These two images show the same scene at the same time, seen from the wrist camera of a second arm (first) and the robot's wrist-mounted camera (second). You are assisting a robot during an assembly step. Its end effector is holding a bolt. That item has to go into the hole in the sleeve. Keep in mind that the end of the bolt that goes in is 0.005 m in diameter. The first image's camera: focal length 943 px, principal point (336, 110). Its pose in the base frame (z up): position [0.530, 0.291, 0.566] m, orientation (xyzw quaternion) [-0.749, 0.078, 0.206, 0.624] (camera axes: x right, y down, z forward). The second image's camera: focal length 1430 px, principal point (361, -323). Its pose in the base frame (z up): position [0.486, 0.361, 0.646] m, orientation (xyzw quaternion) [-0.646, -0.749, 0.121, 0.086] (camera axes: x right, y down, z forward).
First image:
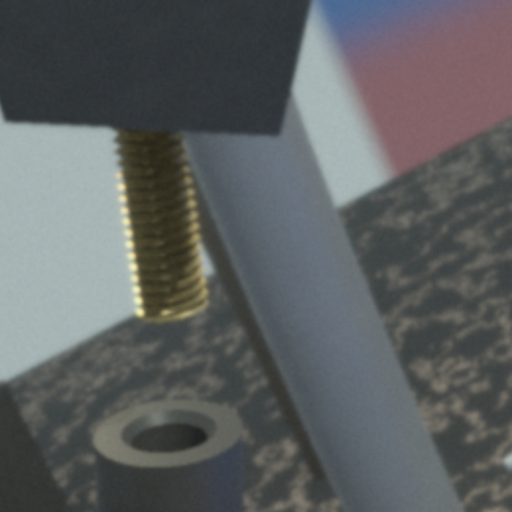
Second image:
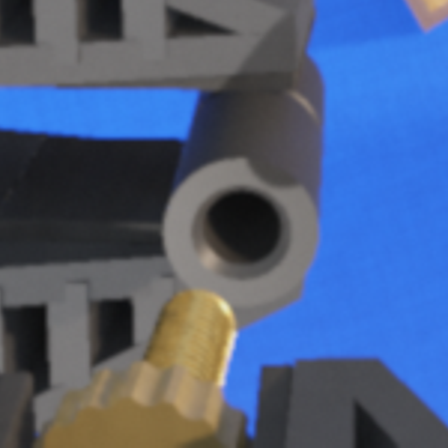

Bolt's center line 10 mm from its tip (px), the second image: (169, 411)
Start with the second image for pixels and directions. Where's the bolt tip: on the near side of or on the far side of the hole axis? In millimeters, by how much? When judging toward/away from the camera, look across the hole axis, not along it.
1 mm to the far side
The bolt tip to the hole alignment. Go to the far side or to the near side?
Near side
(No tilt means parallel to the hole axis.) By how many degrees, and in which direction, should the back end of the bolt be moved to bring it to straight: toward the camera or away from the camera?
5.9°, away from the camera
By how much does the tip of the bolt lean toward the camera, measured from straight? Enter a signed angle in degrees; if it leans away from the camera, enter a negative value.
-5.9°
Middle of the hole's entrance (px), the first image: (169, 430)
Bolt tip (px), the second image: (195, 326)
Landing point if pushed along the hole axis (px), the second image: (211, 245)
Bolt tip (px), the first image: (173, 310)
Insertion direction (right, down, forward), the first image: [0.00, 0.99, 0.12]
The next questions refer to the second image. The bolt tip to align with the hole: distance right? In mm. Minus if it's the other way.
2
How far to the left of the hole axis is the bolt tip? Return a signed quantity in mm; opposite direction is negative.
2
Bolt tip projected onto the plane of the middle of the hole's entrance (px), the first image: (176, 444)
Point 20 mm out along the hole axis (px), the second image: (212, 417)
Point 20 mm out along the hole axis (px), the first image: (163, 160)
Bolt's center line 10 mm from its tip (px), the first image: (153, 170)
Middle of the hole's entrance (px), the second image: (241, 232)
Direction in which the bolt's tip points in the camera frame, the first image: [0.11, 0.98, 0.15]
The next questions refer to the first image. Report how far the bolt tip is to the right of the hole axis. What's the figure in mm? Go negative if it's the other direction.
0
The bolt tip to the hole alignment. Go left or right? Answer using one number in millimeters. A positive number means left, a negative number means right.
0
